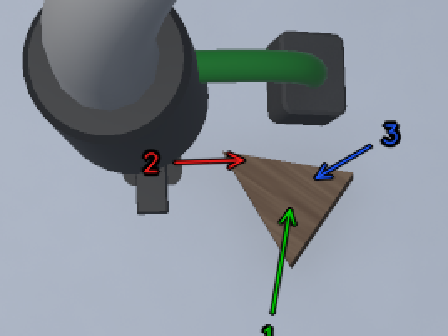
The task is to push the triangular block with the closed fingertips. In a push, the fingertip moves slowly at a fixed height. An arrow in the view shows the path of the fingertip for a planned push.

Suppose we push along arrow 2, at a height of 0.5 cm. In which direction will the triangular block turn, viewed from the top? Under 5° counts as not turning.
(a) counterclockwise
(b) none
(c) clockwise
c
